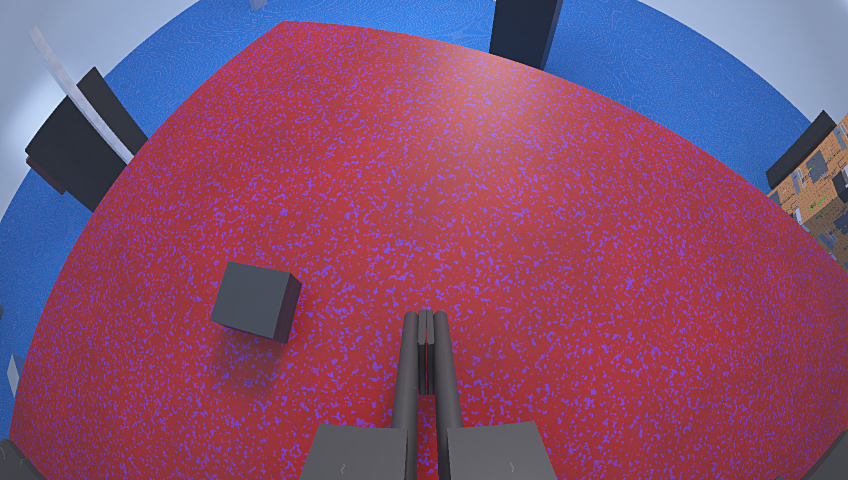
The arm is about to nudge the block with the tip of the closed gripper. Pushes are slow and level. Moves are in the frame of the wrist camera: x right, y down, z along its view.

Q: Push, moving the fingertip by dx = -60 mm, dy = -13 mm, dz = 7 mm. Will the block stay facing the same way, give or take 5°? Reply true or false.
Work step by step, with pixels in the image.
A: The push goes from (425, 334) to (263, 288).
In the image, it goes mostly left.
The center of mass is at (255, 302).
The push's line passes above the center of mass.
Pushing left, above the center of mass, turns it counterclockwise.
Answer: false

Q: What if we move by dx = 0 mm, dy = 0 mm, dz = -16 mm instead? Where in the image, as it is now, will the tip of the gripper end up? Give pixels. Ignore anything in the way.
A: (426, 350)

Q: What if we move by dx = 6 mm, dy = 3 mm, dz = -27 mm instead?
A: (453, 376)
